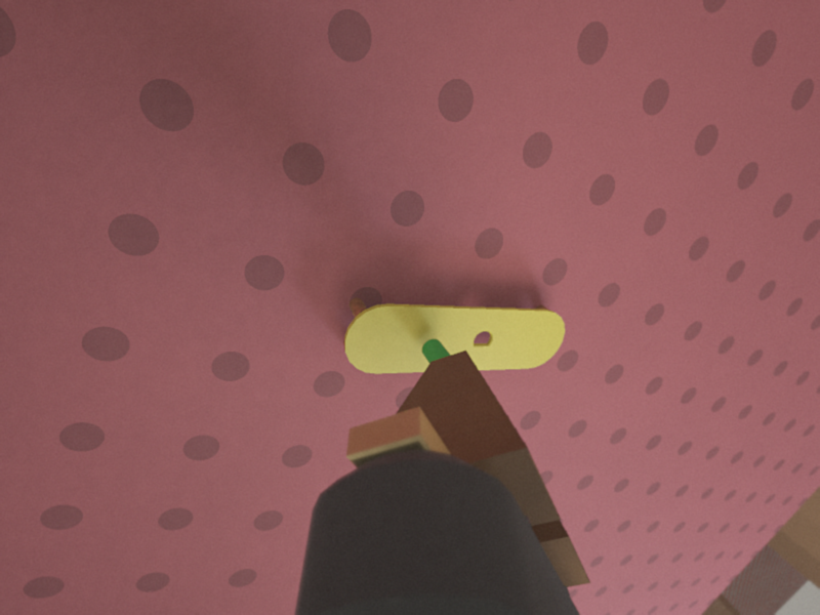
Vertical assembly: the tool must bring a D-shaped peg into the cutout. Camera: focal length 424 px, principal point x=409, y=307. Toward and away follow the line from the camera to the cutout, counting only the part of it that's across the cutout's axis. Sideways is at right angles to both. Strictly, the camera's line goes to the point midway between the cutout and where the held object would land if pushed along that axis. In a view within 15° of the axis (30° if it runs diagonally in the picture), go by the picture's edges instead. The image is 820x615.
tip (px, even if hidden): x=431, y=347
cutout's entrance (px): x=483, y=340
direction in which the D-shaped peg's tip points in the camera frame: [-0.34, -0.43, 0.84]

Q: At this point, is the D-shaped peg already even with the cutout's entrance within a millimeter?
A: no
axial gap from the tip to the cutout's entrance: 2.8 mm
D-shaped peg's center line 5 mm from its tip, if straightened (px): x=436, y=354
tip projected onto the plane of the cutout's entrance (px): x=428, y=343

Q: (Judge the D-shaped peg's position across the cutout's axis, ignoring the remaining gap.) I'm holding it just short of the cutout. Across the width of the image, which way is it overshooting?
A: To the left.

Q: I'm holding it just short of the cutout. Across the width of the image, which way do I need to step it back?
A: To the right.

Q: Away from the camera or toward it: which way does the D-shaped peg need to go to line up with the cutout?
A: away

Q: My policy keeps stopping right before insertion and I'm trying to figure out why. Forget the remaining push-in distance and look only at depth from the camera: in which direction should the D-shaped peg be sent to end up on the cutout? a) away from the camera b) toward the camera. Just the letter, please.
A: a

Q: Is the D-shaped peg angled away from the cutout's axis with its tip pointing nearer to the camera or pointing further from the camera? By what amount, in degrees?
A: 0°

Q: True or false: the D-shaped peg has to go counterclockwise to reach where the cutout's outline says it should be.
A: False.

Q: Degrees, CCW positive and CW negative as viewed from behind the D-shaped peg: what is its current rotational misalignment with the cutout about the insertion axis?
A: 38°
